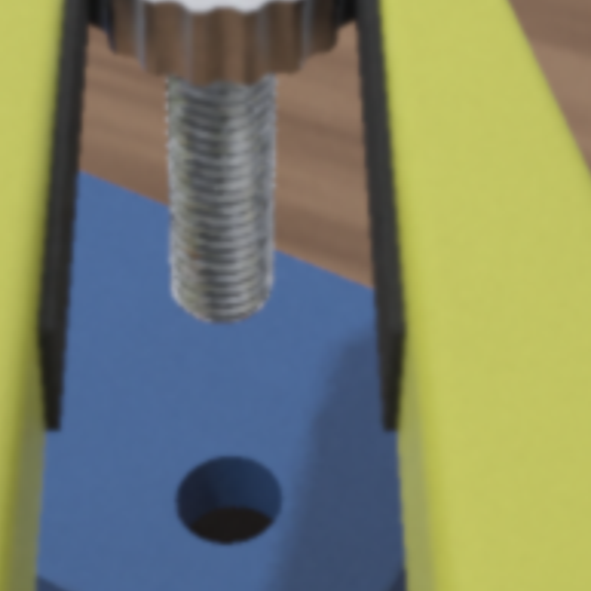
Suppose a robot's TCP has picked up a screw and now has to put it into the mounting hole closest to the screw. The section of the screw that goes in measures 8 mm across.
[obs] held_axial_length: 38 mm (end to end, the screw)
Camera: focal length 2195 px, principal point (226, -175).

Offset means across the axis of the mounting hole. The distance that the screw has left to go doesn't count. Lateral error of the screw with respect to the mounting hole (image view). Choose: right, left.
Right
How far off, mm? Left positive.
-0.8 mm
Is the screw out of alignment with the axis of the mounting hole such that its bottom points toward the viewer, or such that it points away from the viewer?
Away
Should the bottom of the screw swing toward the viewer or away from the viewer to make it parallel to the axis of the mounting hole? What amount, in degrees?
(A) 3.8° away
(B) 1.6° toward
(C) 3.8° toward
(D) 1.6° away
C
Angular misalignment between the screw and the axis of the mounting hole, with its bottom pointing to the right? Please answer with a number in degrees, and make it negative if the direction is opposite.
-2.9
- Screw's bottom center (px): (221, 285)
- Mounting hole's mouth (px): (228, 499)
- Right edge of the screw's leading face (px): (271, 283)
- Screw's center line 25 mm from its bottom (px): (221, 54)
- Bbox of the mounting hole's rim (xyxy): [175, 456, 282, 544]
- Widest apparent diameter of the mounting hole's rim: 107 px
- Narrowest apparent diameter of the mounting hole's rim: 88 px
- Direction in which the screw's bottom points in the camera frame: [0.00, 0.78, 0.62]
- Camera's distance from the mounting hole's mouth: 19.3 cm
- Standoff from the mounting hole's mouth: 25.4 mm
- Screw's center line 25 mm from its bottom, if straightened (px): (202, 39)
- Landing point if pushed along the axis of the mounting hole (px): (238, 496)
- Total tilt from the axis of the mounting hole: 4.8°
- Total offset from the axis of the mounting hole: 0.9 mm
